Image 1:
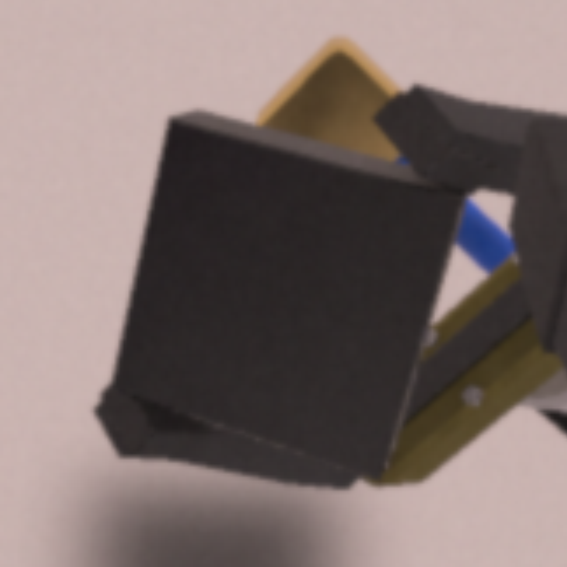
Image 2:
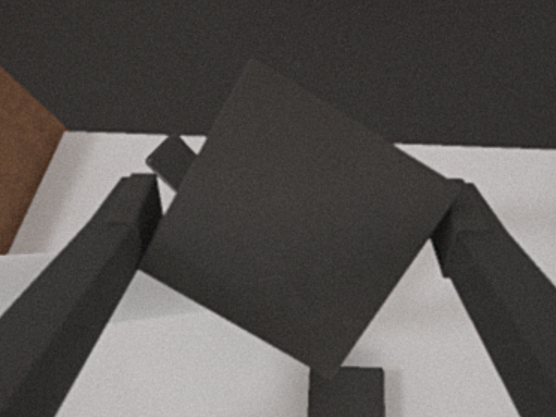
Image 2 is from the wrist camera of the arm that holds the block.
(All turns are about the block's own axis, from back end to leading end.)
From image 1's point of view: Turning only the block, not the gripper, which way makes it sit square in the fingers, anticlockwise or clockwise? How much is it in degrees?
30 degrees clockwise
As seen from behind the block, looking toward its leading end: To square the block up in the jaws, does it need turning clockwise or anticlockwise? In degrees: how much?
30 degrees anticlockwise
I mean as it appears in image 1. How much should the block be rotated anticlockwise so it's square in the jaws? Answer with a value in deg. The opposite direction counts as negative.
-30
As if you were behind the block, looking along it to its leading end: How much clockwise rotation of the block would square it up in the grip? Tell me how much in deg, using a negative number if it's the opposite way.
-30
